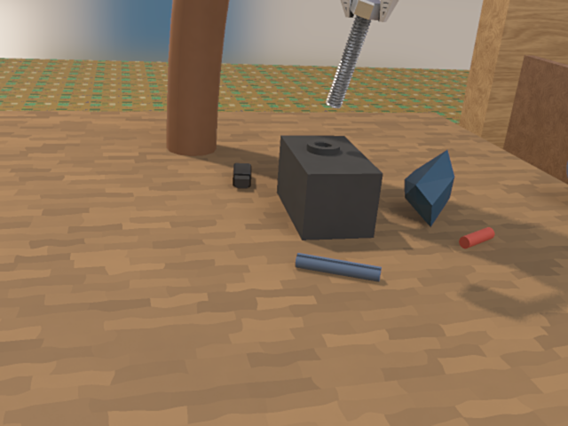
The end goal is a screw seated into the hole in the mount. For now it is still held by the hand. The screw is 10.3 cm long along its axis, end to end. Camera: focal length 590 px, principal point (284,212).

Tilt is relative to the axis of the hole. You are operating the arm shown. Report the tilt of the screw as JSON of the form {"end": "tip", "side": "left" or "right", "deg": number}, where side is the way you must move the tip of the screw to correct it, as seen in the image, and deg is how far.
{"end": "tip", "side": "right", "deg": 12.6}
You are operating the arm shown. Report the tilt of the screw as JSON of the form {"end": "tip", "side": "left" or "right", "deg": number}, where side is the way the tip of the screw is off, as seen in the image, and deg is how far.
{"end": "tip", "side": "left", "deg": 12.6}
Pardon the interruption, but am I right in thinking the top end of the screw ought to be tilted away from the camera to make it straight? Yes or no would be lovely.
Yes
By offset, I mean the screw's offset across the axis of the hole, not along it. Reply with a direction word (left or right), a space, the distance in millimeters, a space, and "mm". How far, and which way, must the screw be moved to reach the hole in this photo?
left 6 mm
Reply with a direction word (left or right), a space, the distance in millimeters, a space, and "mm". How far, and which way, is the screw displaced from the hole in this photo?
right 6 mm
